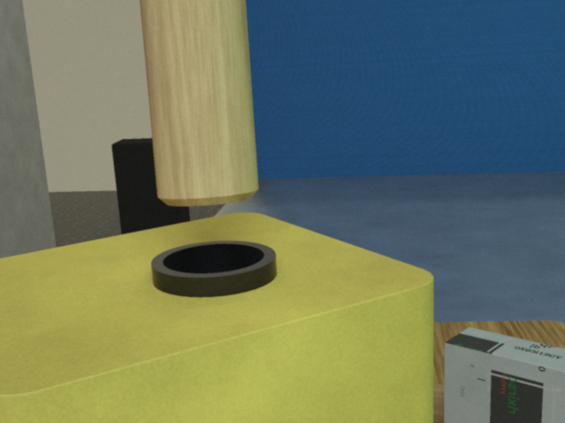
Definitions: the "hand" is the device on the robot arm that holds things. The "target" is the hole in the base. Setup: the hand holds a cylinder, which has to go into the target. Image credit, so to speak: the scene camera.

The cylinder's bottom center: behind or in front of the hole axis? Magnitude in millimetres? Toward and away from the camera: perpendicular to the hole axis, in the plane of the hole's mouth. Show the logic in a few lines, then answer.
Bottom at [208, 200], hole at [213, 257]
Gap along the axis ≈ 14.1 mm
Pushed straight in, it lands at [213, 254]
Its miss has a component of 2.8 px away from the viewer
Scale that way ≈ 1.13 px/mm
Offset = 2.8 / 1.13 = 2.5 mm
Final answer: behind, 2.5 mm
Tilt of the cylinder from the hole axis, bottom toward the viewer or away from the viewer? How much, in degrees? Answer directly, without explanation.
toward, 6°
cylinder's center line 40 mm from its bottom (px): [195, 33]
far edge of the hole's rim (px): [212, 244]
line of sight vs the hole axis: 73°
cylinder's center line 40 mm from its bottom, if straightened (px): [195, 32]
